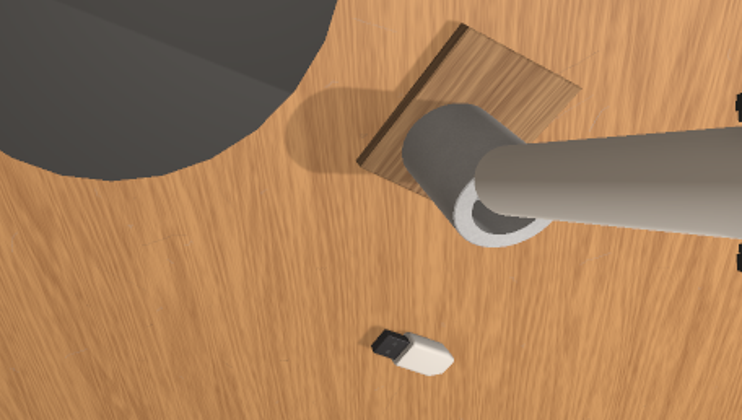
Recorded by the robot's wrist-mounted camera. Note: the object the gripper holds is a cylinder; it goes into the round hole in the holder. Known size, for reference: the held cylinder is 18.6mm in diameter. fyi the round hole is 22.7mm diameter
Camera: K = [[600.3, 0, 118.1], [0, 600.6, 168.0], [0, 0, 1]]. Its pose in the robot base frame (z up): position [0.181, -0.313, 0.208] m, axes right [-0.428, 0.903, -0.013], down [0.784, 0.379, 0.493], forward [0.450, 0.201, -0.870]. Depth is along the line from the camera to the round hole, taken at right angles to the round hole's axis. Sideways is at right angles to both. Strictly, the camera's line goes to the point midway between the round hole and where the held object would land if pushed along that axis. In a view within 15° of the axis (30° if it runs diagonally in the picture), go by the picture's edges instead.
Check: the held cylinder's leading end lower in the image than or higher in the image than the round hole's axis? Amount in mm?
Higher, 4.7 mm
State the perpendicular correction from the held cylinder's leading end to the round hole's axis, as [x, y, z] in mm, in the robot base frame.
[11.8, 27.5, 0.0]
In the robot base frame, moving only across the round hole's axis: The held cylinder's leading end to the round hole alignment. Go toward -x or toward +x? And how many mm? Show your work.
Move toward the bottom of the picture ≈ 4.7 mm, along [0.97, -0.25, 0.00]
Move away from the viewer ≈ 29.6 mm, along [0.25, 0.97, 0.00]
x: 4.7 × 0.97 + 29.6 × 0.25 = 12.0 mm
So: +x, 12.0 mm
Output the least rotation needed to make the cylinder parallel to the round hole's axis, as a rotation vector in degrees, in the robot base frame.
[-13, 28, 0]
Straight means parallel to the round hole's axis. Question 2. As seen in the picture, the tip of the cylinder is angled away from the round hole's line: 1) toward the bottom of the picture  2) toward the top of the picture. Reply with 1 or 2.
1
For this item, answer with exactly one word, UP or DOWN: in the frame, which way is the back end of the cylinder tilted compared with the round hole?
UP
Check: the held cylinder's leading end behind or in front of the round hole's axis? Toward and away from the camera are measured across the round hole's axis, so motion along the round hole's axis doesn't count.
In front
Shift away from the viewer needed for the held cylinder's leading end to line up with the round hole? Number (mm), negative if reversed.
29.6
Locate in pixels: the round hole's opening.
(509, 205)
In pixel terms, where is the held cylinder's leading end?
(509, 180)
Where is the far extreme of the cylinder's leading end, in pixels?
(538, 201)
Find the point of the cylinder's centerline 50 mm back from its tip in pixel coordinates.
(688, 182)
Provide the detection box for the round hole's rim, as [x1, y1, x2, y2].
[472, 173, 547, 234]
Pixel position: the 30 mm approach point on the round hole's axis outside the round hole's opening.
(570, 265)
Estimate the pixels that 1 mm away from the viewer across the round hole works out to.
2.5
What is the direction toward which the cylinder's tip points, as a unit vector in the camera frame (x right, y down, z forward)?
[0.01, 0.01, 1.00]
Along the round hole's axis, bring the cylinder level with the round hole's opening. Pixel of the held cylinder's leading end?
(466, 141)
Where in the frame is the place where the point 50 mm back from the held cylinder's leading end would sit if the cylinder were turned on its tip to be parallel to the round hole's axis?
(654, 314)
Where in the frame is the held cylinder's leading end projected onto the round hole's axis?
(554, 249)
